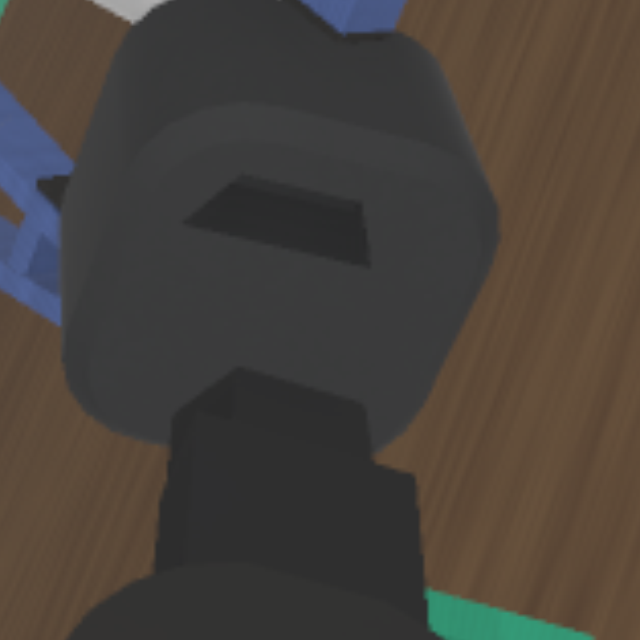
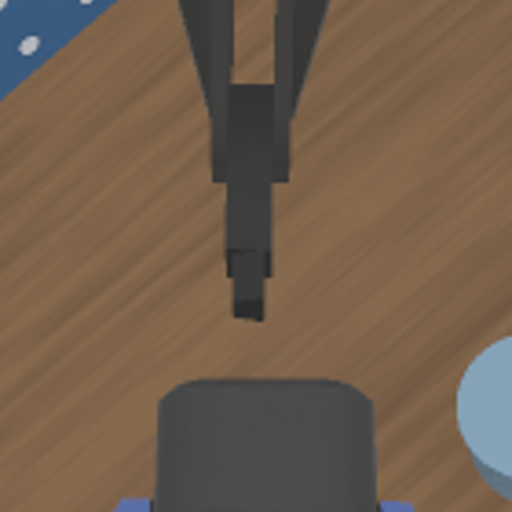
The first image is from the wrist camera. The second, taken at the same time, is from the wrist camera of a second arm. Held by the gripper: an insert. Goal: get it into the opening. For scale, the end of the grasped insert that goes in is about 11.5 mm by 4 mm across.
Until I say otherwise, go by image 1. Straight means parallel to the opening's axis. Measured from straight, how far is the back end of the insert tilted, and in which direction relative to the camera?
3°, toward the camera

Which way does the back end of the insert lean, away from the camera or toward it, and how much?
Toward the camera, 3 degrees.

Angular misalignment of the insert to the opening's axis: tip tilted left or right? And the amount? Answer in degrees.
7 degrees right

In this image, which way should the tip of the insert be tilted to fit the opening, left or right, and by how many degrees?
Left, 7 degrees

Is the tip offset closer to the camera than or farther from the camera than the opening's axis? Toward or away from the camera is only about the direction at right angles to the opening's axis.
farther
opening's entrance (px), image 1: [289, 217]
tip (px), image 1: [288, 411]
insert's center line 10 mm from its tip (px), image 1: [287, 542]
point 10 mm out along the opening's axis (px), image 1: [312, 324]
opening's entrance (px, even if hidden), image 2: [210, 402]
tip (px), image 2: [248, 310]
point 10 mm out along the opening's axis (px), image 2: [211, 324]
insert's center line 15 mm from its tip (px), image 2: [250, 195]
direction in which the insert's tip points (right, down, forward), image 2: [-0.03, 0.96, -0.26]
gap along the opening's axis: 12.0 mm
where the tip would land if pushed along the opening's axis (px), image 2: [247, 402]
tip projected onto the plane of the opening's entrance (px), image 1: [263, 277]

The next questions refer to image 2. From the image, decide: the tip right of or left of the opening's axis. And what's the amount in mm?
4.4 mm right

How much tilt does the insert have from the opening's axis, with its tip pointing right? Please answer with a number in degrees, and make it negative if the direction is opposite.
0
